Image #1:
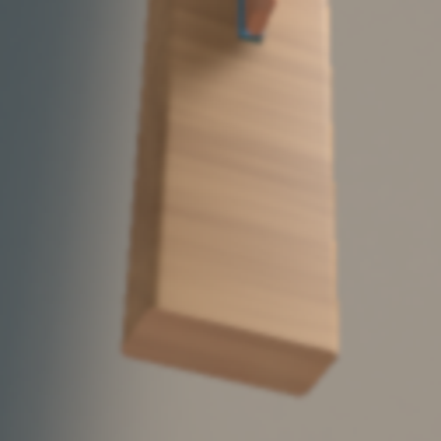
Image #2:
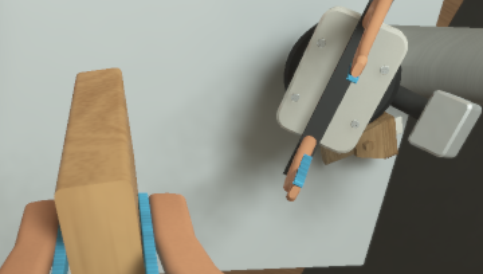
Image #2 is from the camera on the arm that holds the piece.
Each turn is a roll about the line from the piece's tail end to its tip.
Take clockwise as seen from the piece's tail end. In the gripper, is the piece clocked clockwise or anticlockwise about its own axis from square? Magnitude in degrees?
Anticlockwise, 5°
